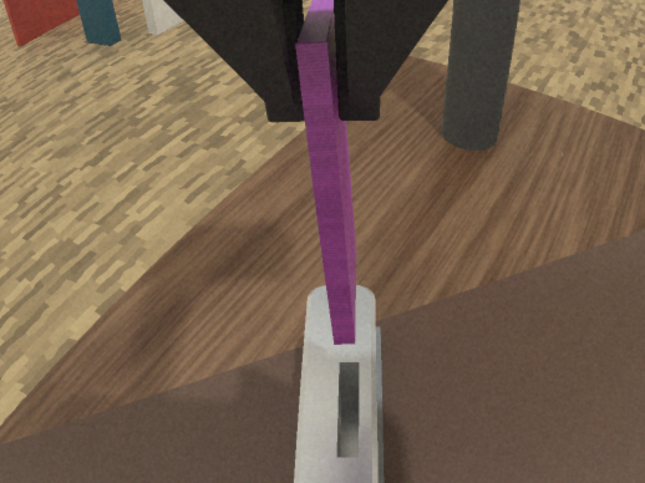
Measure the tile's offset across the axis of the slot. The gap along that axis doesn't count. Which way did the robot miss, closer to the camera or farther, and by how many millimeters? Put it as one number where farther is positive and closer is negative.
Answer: +4.6 mm

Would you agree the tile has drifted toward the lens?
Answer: No

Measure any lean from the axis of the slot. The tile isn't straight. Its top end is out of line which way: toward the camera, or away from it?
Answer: away

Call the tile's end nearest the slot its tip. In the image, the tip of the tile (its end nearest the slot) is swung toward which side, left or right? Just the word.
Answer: right

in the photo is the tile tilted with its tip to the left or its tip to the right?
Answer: right
